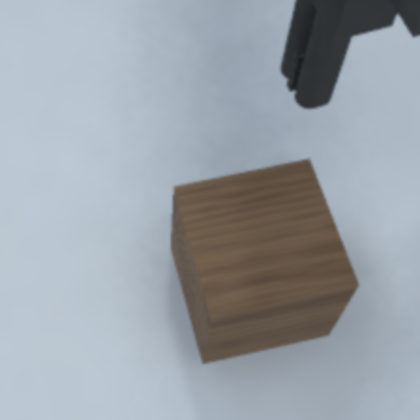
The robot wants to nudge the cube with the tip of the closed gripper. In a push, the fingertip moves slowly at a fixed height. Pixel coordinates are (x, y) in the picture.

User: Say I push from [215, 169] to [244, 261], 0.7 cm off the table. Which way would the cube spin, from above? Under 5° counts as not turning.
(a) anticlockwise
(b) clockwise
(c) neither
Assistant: c
